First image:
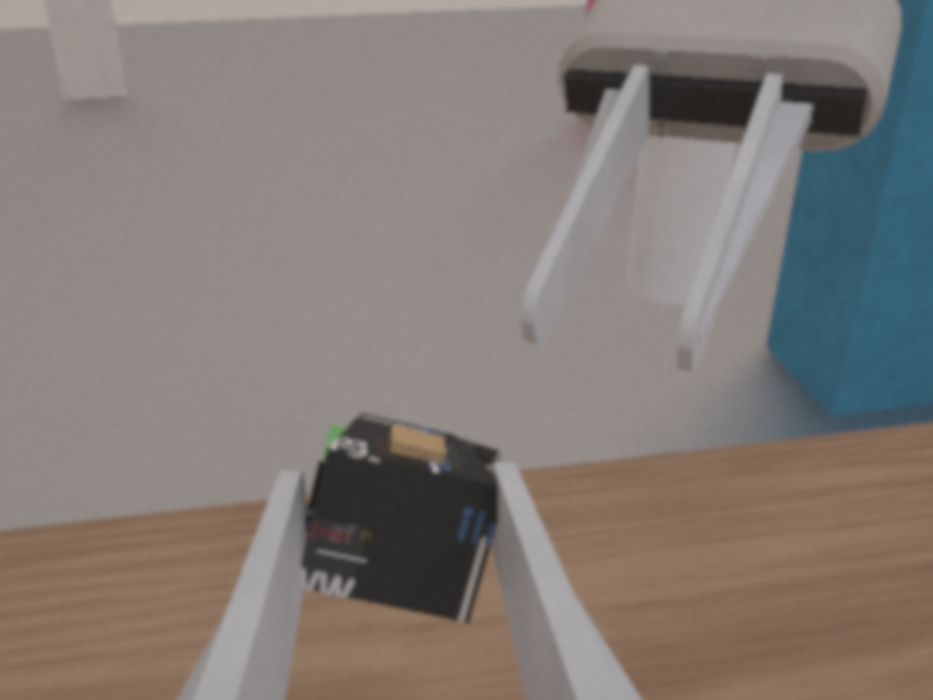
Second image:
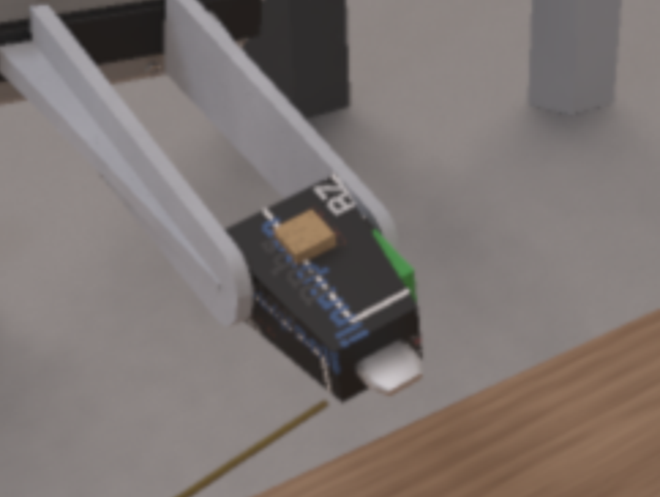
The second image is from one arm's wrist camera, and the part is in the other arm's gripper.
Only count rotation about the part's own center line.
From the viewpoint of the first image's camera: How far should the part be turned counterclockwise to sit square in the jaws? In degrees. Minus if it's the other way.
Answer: 16

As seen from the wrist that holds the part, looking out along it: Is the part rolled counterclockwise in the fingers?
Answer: no
